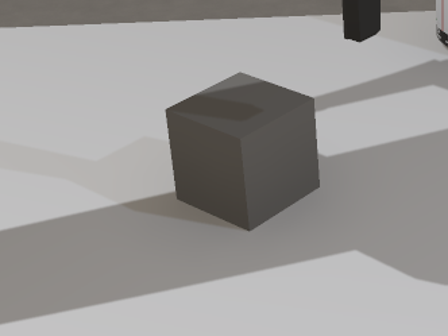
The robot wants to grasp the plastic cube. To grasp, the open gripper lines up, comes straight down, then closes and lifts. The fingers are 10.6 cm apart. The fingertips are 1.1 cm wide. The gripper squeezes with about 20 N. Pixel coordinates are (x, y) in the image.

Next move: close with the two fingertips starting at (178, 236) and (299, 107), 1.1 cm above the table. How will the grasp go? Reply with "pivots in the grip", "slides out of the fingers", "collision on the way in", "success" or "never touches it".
success
